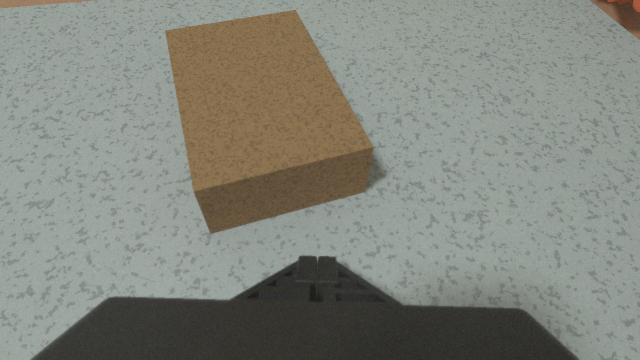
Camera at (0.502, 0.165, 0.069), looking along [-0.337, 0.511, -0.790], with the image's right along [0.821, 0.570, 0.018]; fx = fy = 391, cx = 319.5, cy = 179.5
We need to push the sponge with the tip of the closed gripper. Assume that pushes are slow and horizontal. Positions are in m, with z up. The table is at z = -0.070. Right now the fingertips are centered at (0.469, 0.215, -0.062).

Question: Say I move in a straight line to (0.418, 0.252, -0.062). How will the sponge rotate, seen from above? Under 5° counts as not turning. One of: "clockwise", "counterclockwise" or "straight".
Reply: straight

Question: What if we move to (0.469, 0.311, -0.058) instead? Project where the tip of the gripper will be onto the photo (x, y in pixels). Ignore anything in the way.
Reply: (433, 113)

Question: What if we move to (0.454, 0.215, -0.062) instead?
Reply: (282, 249)

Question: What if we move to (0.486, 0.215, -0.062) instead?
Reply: (358, 299)

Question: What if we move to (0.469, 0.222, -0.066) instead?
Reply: (327, 263)

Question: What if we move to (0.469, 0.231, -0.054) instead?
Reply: (343, 228)
